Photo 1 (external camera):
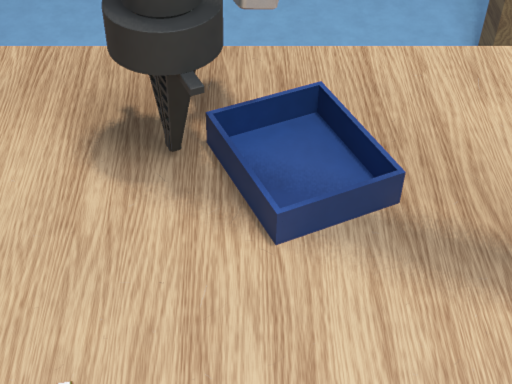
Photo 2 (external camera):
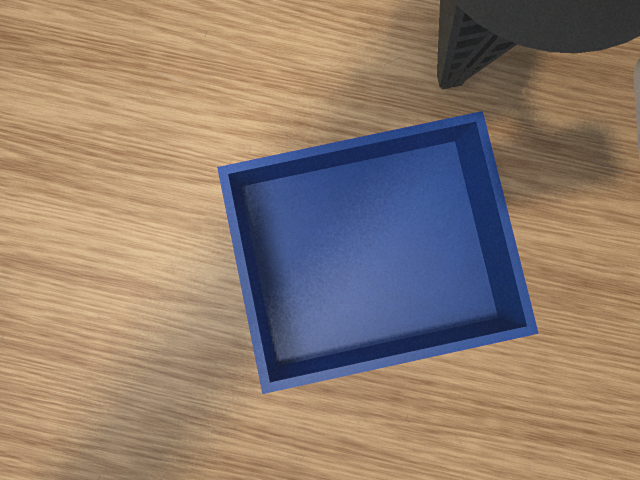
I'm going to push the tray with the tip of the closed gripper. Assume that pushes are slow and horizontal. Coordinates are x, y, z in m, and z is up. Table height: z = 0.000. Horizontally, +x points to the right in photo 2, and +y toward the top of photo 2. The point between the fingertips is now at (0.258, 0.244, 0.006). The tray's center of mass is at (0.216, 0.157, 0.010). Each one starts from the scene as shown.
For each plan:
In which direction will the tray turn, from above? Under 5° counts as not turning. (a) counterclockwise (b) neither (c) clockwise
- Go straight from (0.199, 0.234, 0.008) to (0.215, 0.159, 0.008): b
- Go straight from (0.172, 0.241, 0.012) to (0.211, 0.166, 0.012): b
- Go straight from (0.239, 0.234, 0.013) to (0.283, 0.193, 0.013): c
